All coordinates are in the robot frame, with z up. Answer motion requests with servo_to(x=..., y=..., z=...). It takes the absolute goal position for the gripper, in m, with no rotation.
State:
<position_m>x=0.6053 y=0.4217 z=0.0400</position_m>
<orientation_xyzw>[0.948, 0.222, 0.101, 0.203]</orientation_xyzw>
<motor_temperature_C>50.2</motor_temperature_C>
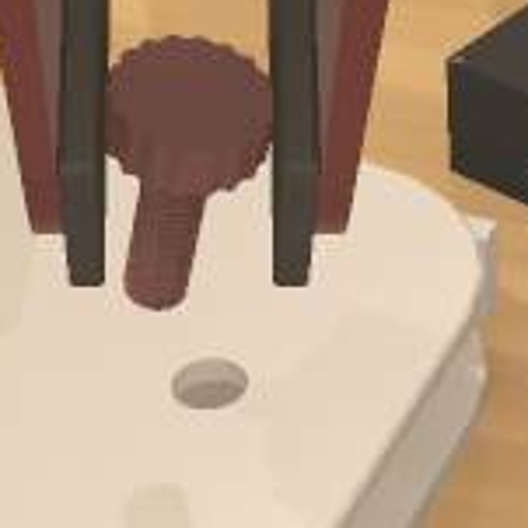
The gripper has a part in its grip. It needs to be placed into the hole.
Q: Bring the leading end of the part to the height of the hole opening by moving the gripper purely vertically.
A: servo_to(x=0.6053, y=0.4217, z=0.0275)
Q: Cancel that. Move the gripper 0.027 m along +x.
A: servo_to(x=0.6323, y=0.4217, z=0.0400)
